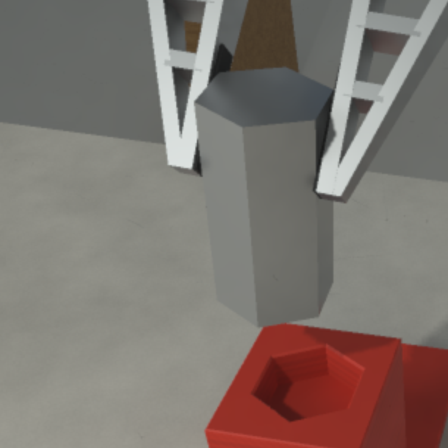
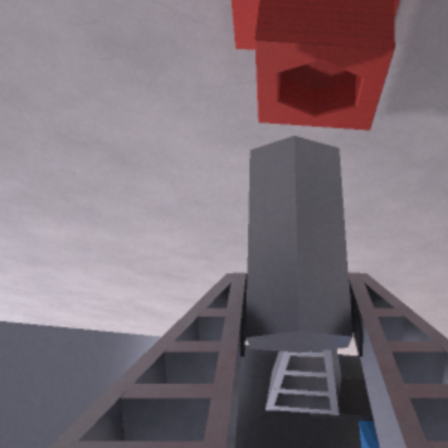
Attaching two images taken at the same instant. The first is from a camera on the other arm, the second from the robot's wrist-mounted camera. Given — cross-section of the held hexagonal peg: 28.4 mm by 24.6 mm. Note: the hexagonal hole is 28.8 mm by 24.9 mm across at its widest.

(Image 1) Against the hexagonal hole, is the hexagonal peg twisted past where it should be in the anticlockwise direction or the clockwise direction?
anticlockwise
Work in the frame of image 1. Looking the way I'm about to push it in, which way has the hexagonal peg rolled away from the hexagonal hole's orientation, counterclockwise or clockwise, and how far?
Counterclockwise, 3°.
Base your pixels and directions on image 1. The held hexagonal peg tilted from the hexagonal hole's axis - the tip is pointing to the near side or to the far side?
Far side
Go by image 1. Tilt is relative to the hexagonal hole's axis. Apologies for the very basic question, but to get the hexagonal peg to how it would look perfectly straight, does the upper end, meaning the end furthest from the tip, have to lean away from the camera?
Yes
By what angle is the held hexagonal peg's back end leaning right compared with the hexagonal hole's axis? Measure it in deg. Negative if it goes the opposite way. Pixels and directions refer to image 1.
5
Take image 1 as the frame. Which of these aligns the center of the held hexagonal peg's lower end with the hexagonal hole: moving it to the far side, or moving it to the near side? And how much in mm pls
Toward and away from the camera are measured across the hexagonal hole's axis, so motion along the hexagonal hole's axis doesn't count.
Near side, 4.2 mm
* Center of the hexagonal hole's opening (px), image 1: (308, 380)
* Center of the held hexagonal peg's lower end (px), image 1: (276, 290)
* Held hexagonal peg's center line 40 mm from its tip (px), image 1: (268, 140)
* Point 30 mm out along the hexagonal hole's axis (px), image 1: (295, 287)
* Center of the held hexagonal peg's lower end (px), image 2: (294, 161)
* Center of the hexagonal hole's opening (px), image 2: (318, 90)
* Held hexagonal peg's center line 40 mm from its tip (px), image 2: (298, 301)
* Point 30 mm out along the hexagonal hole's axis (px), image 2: (314, 175)
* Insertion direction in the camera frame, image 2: [0.08, -0.88, 0.48]
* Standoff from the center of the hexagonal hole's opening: 26.9 mm
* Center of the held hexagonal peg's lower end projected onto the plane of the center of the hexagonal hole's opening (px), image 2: (300, 85)
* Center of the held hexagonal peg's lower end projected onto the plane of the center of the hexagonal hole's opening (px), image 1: (289, 372)
